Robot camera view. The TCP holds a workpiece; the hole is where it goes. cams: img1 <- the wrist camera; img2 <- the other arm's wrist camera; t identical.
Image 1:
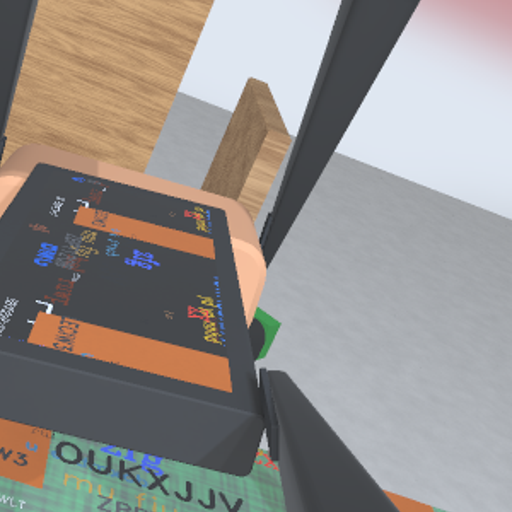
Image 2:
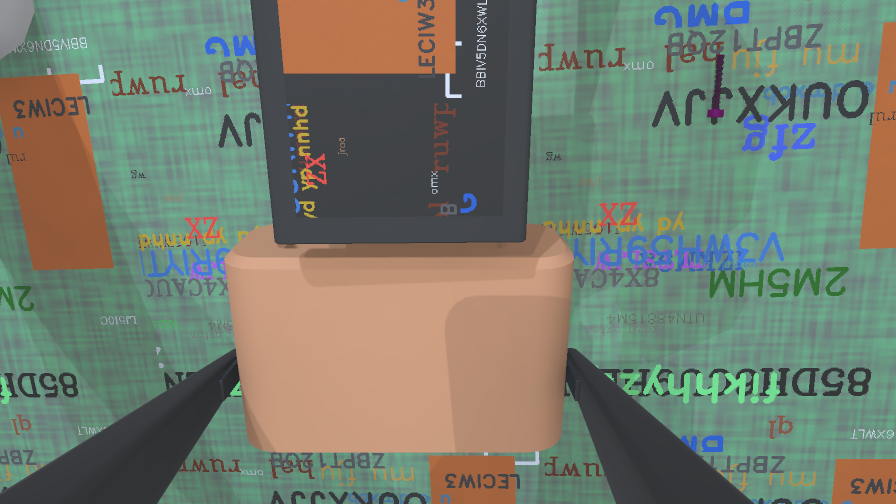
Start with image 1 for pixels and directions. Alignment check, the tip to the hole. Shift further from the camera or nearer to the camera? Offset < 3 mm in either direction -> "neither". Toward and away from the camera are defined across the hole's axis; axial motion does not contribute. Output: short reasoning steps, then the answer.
Image 1: tip at (127, 204), hole at (122, 263)
Image 2: tip at (401, 236), hole at (393, 239)
Let g be the gap along the axis, d the offset away from image 1's camera, and s the offset to the right in image 1
s ≈ -1.5 mm
In image 1 it looks -13.8 mm out along the axis: 0.3 g + 0.95 d + 0.01 s = -13.8
In image 2 it looks 0.6 mm out along the axis: 0.95 g + 0.31 d = 0.6
Solving: g = 6.0 mm, d = -16.4 mm
Final answer: further
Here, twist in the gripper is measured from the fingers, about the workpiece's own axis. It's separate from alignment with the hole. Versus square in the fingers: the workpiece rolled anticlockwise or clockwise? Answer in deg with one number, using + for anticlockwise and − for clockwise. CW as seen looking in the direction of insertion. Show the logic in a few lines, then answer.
Across its tip, its midline runs from (32, 179) to (222, 228)
Square in the fingers, that would run from (29, 205) to (225, 202)
So it's rolled about 16° clockwise
Final answer: -16
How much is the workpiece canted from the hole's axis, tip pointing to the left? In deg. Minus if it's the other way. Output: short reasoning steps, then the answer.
Tip at (127, 204)
50 mm back along its center line: (114, 269)
If it were straight, that would be at (114, 269)
The difference has a component of 0.0 px to the right
At about 5.46 px/mm, that's 0.0 / 5.46 = 0.0 mm
Its rear end leans asin(0.0 / 50) = 0° that way
Final answer: 0
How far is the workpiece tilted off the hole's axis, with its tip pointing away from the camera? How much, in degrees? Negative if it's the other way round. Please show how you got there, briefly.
Tip at (127, 204)
50 mm back along its center line: (114, 269)
If it were straight, that would be at (114, 269)
The difference has a component of 0.0 px further from the camera
At about 5.21 px/mm, that's 0.0 / 5.21 = 0.0 mm
Its rear end leans asin(0.0 / 50) = 0° that way
Final answer: 0
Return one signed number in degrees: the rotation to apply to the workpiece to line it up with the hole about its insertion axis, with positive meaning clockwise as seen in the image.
2
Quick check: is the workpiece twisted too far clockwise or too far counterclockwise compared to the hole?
counterclockwise
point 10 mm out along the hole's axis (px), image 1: (120, 276)
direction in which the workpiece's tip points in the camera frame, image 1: [0.01, -0.24, 0.97]
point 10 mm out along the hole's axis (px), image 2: (392, 194)
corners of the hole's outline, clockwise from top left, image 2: (292, 232), (499, 232), (503, 247), (280, 247)
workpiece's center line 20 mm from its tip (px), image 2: (399, 126)
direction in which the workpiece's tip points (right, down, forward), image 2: [0.00, 0.94, 0.33]
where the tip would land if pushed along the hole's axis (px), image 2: (402, 265)
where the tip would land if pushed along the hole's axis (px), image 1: (128, 198)
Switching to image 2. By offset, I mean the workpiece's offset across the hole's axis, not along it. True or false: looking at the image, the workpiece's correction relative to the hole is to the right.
False
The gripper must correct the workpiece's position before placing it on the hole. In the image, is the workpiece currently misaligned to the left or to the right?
To the right
